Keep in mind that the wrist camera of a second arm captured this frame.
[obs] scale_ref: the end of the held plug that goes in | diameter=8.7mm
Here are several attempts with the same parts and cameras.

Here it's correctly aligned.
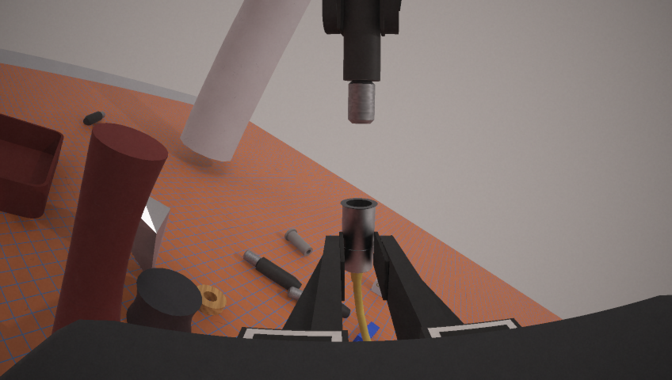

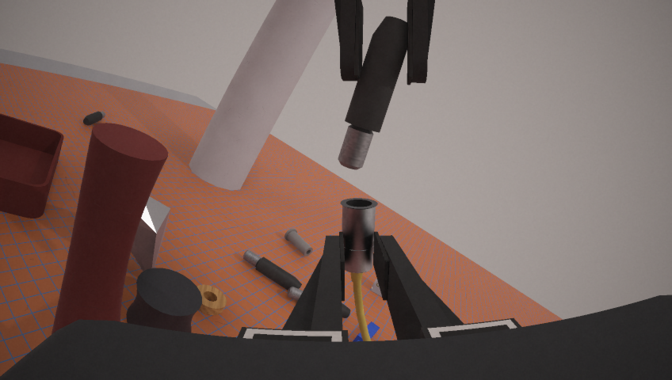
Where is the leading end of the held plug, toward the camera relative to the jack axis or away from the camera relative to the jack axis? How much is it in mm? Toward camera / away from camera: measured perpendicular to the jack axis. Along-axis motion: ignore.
0 mm
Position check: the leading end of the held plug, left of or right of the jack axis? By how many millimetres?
Left, 4 mm
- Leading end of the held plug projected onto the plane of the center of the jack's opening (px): (348, 202)

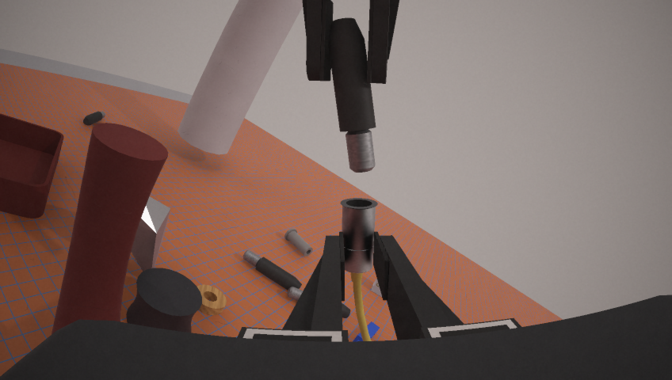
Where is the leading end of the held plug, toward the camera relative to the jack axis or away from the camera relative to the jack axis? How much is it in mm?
Away, 1 mm
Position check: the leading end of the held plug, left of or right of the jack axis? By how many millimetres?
Right, 1 mm
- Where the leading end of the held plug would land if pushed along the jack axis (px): (362, 202)

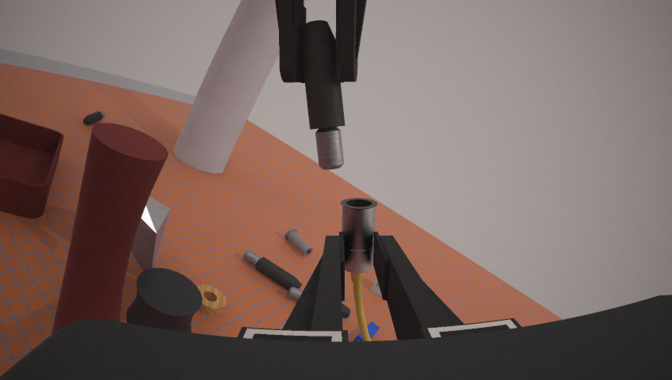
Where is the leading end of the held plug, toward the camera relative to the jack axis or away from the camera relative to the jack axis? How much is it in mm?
Away, 4 mm
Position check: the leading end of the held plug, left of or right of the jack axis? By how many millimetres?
Left, 9 mm
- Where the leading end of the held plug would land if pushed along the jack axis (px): (331, 199)

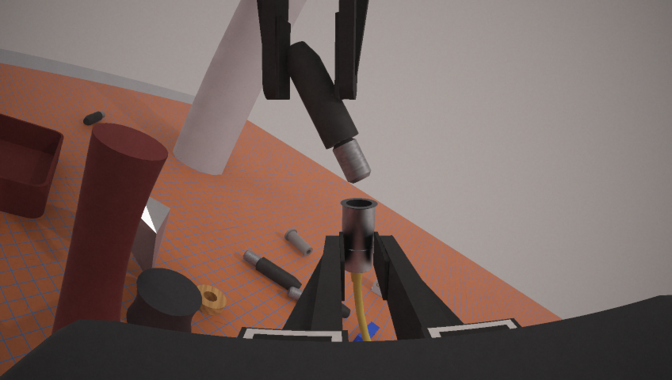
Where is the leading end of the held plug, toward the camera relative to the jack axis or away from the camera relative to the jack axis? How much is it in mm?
Toward, 1 mm
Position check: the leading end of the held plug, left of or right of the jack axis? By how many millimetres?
0 mm
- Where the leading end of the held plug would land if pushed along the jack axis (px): (360, 204)

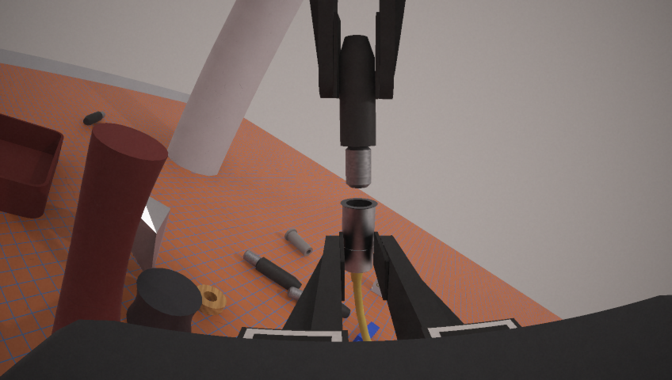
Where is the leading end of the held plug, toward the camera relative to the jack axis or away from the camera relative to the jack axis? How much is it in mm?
Away, 1 mm
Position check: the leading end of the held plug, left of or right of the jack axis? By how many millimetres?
0 mm
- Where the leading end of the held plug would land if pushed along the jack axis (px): (358, 202)

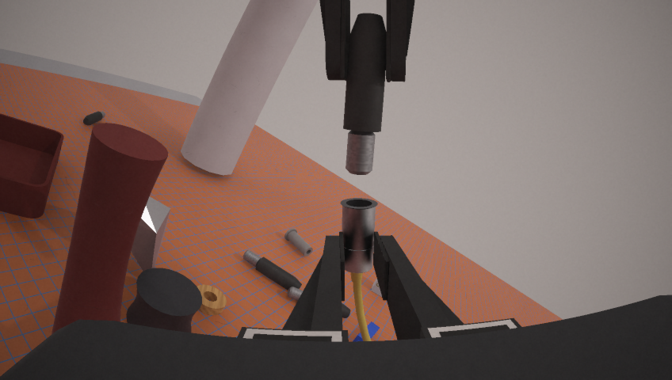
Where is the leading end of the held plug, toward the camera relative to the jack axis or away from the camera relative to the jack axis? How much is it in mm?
Toward, 3 mm
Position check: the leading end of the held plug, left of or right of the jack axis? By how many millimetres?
0 mm
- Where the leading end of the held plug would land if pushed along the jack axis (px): (357, 205)

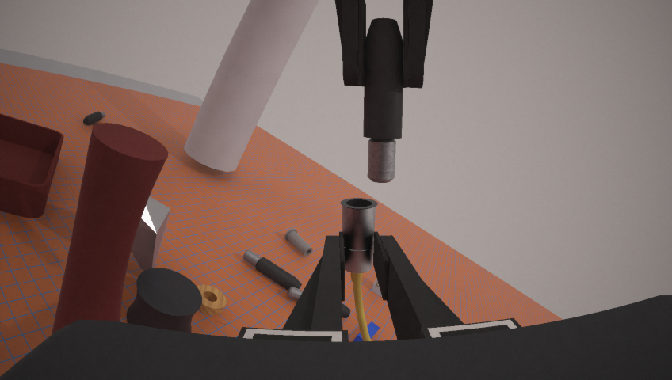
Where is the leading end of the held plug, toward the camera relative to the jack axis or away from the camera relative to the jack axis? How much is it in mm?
Toward, 5 mm
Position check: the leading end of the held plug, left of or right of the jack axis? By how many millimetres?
Right, 7 mm
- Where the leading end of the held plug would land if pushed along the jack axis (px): (379, 208)
